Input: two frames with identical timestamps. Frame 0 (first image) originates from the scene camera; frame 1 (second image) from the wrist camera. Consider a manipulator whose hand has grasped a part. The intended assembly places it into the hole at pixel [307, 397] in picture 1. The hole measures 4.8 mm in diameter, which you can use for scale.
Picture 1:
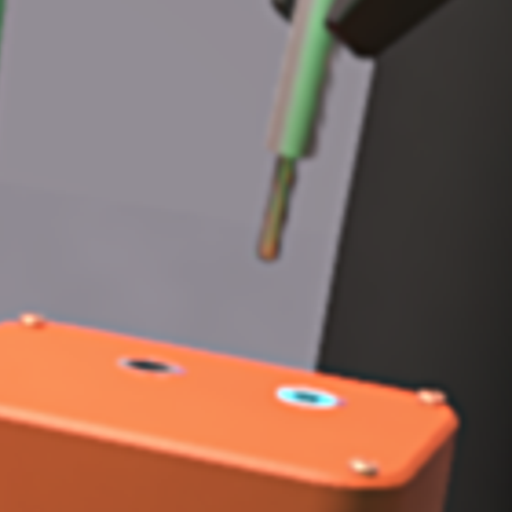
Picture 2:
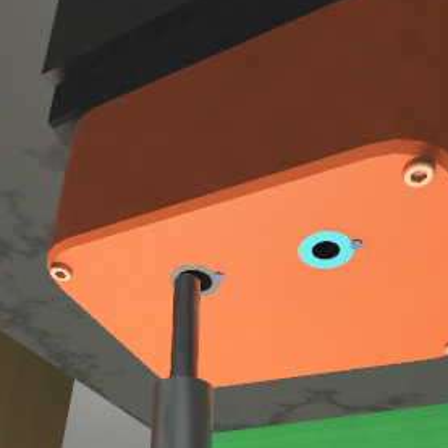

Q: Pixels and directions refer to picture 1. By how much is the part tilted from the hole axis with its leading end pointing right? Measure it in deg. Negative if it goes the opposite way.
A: -4
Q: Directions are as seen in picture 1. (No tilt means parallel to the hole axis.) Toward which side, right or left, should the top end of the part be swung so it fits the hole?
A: left
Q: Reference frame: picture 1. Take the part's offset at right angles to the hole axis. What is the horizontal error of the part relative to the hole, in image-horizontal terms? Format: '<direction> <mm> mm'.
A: left 10 mm
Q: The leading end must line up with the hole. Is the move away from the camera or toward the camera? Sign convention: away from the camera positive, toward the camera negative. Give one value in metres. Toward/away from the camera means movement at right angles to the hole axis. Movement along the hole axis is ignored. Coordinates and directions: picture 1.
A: -0.022
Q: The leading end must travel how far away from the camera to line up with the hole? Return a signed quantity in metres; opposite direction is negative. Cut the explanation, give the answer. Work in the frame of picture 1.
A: -0.022
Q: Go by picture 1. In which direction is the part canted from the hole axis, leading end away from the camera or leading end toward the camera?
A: Away
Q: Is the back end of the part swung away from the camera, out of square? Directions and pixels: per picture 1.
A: No
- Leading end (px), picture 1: (266, 258)
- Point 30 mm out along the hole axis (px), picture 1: (337, 207)
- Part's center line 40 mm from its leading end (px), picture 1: (321, 15)
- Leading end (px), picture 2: (187, 279)
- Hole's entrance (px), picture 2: (325, 250)
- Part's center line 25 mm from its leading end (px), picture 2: (181, 436)
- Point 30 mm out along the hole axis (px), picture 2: (312, 411)
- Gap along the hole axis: 0.016 m
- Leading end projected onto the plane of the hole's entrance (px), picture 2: (200, 188)
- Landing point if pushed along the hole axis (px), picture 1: (251, 356)
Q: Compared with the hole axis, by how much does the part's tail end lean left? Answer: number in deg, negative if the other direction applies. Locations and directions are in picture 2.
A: -5
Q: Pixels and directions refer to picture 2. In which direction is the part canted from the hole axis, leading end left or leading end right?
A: Left
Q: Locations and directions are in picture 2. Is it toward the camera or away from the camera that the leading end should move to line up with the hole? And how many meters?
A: Away, 0.012 m
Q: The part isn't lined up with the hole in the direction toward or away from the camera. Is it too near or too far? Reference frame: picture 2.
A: Too near
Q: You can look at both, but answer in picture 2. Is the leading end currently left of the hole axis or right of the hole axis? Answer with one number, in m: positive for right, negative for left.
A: -0.021
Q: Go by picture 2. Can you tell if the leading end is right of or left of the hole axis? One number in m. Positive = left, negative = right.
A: 0.021
